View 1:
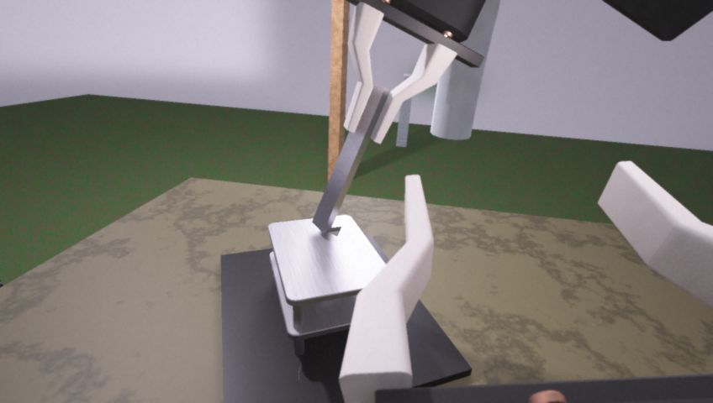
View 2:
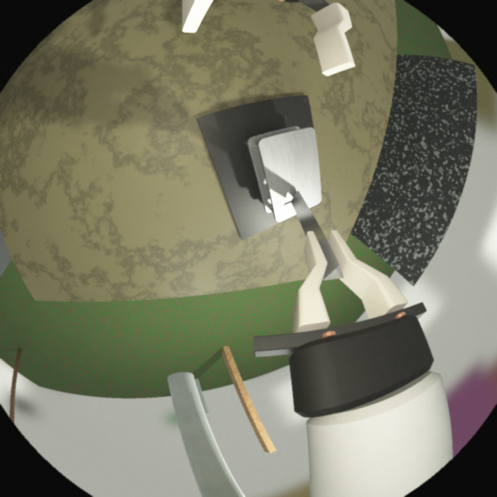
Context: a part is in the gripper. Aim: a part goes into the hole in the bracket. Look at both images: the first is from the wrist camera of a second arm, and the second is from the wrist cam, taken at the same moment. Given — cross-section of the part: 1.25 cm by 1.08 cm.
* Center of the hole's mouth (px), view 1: (333, 230)
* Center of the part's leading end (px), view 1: (322, 227)
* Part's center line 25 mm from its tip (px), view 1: (338, 190)
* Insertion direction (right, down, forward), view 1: [-0.06, 0.91, 0.41]
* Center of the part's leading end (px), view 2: (297, 197)
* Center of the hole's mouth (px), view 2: (289, 199)
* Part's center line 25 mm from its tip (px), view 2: (305, 212)
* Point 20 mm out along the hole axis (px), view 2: (303, 208)
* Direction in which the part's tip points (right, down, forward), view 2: [-0.02, -0.66, 0.75]
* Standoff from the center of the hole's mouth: 3 mm
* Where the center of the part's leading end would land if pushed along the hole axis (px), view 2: (296, 196)
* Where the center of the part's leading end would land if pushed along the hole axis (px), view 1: (321, 231)
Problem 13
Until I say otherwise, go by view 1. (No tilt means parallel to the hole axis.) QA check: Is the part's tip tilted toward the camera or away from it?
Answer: The tip is tilted 5° toward the camera.
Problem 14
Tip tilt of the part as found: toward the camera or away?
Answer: As found, the tip is tilted 5° toward the camera.
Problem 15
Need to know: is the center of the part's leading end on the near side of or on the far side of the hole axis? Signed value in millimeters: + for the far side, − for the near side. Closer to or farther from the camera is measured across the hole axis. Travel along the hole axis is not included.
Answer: -2
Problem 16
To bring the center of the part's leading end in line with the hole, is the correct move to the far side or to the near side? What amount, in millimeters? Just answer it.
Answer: 2 mm to the far side
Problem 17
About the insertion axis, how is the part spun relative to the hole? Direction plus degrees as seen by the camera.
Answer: CW 11°
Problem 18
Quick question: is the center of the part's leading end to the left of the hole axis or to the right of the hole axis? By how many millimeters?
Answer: 7 mm left
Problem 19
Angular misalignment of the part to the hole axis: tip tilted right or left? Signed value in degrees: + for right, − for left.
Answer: -20
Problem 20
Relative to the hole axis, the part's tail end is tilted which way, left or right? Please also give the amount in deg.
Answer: 20° right
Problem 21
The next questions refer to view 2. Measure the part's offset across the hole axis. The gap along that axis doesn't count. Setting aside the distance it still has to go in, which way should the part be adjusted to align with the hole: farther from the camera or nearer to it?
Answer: Nearer
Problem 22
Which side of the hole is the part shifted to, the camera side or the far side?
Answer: The far side, 5 mm.
